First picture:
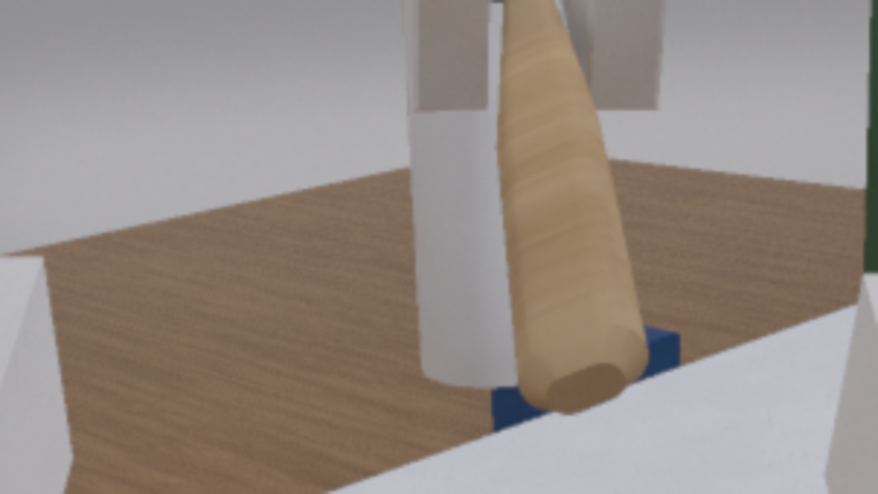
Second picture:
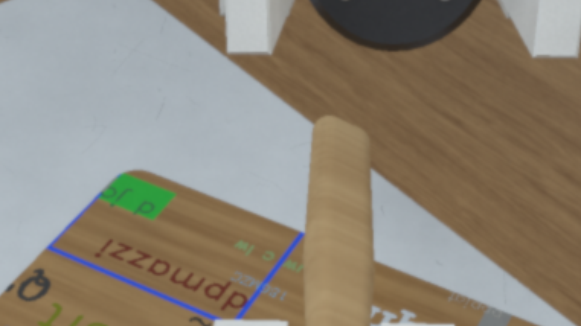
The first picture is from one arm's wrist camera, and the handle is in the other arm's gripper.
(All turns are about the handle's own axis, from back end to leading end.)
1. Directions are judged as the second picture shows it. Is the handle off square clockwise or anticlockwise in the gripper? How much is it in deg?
Clockwise, 25.4°
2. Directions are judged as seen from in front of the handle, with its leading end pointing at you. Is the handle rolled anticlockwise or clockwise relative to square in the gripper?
Anticlockwise
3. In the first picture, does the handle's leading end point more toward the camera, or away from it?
Toward
